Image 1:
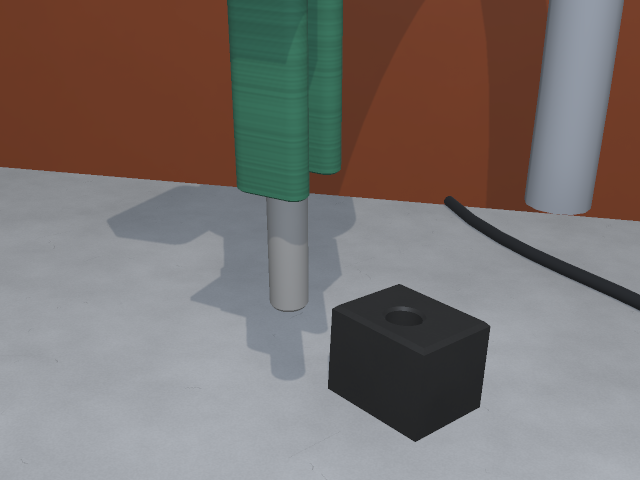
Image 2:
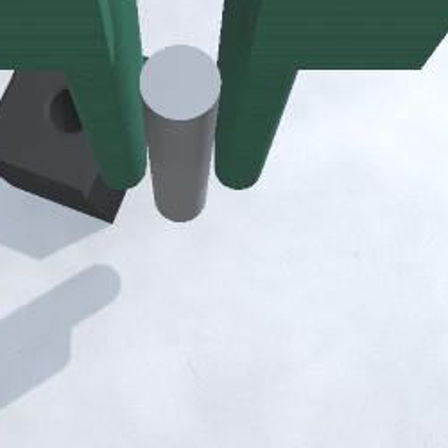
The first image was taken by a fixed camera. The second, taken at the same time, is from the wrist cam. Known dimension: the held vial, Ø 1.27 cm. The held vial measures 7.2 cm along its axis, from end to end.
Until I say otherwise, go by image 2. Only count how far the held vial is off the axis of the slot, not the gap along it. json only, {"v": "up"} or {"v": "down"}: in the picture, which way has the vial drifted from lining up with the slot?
{"v": "down"}
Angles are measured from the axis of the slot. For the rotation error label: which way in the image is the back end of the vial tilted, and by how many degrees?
Right, 7°
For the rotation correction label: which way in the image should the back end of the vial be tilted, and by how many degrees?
Left, 7°
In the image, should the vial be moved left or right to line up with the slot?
Left
